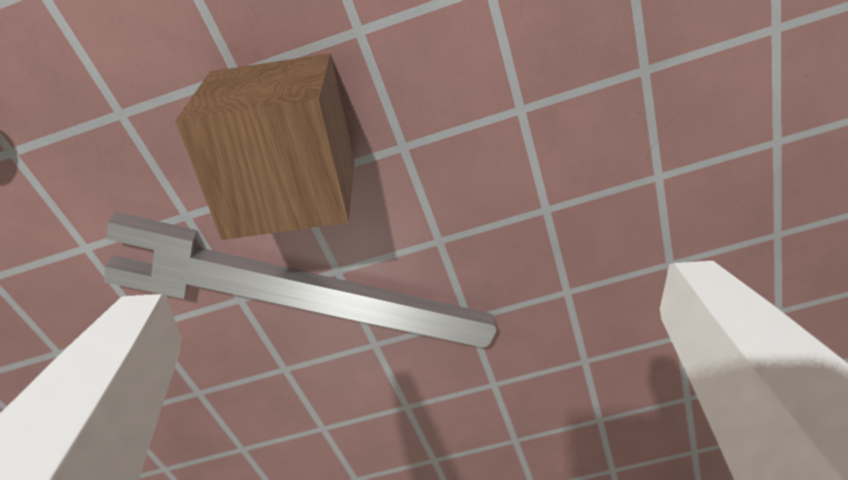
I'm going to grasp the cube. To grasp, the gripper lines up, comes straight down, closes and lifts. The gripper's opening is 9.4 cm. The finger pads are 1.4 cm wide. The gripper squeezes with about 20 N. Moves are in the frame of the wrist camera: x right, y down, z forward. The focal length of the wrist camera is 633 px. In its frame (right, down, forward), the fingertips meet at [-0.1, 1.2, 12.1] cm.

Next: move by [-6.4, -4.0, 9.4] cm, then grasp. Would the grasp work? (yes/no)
yes

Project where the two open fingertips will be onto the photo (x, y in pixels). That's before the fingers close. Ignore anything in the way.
[93, 164] and [370, 148]

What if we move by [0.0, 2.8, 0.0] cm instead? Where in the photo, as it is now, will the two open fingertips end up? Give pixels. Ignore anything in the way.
[174, 463] and [664, 431]

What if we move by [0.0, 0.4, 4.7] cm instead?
[244, 311] and [597, 289]

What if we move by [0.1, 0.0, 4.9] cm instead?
[251, 294] and [600, 273]

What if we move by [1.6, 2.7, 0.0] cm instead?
[257, 456] and [747, 425]
